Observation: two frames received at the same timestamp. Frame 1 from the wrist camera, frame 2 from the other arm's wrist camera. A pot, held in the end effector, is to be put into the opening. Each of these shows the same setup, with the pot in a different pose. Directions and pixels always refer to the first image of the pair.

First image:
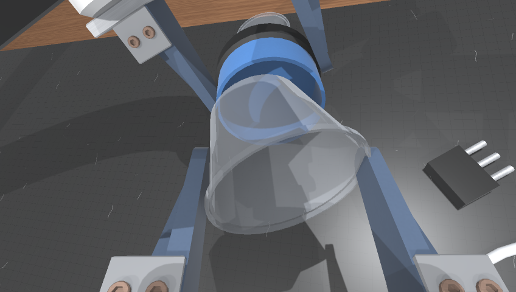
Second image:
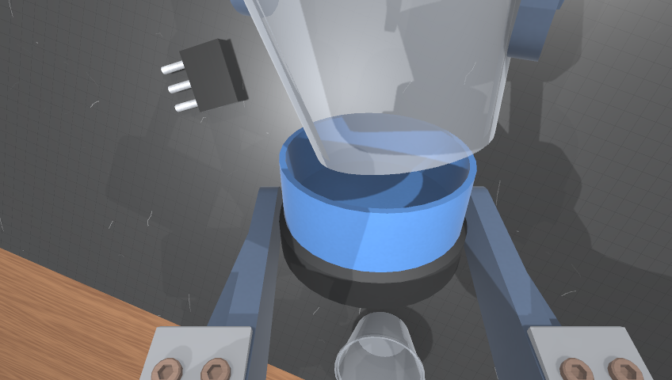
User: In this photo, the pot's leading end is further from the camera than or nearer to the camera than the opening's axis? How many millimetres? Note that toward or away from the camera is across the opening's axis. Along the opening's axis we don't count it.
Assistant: 1.0 mm nearer
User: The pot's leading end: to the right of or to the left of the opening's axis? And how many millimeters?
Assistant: 6.0 mm left

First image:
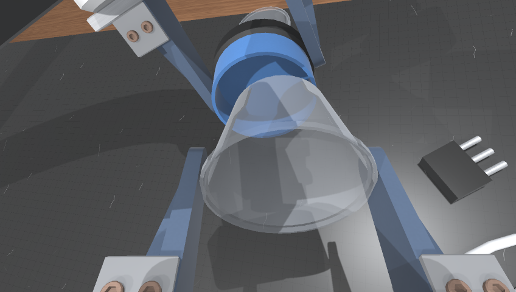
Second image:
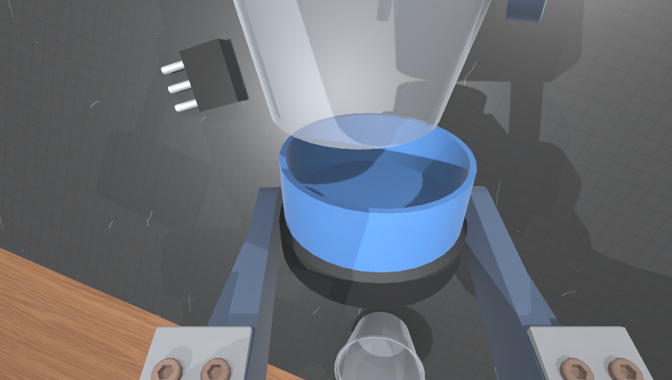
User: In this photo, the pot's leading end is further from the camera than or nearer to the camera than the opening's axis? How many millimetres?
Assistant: 0.7 mm further
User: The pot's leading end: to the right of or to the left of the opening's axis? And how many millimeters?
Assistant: 6.1 mm right

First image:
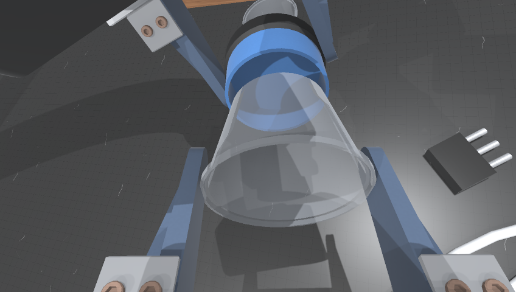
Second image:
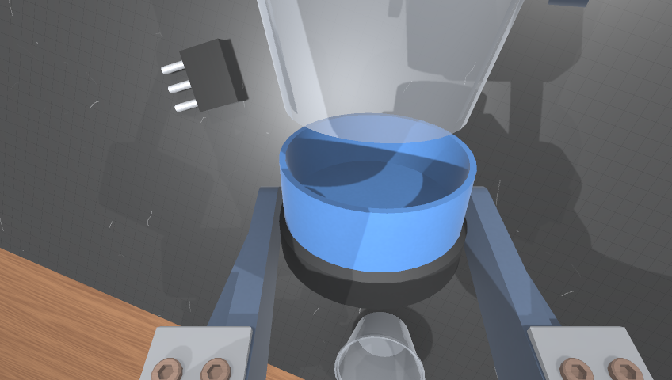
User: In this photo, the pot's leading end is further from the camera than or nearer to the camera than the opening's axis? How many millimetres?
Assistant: 2.7 mm nearer
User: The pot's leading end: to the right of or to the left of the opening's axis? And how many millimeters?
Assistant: 0.3 mm right

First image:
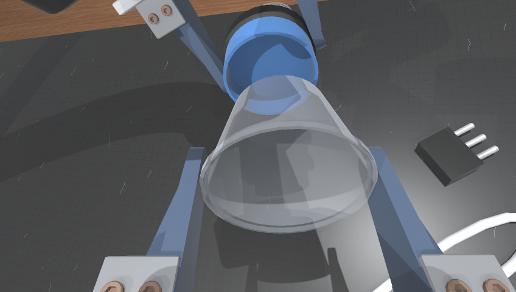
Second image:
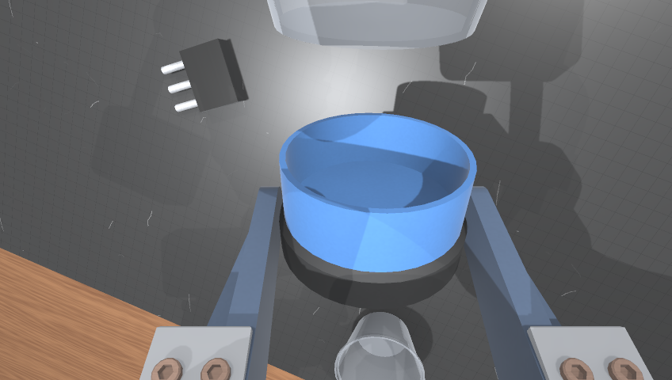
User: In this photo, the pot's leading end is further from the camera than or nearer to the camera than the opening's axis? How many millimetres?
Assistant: 0.1 mm nearer
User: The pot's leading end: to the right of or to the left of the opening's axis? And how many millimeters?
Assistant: 2.6 mm right
